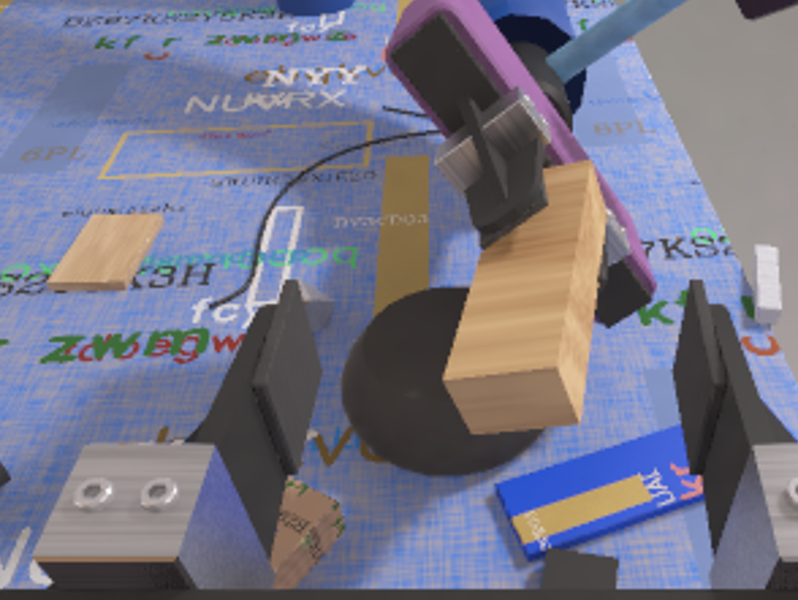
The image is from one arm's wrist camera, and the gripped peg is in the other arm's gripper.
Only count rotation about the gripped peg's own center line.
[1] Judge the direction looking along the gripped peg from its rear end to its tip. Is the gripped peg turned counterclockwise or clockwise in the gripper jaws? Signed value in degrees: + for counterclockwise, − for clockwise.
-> 19.2
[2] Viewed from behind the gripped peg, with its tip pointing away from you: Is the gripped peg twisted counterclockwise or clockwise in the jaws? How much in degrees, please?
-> counterclockwise, 19.2°
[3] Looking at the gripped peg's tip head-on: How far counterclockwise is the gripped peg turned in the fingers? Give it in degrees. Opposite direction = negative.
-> -19.2
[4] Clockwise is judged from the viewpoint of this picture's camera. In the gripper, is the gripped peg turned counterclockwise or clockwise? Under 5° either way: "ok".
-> clockwise
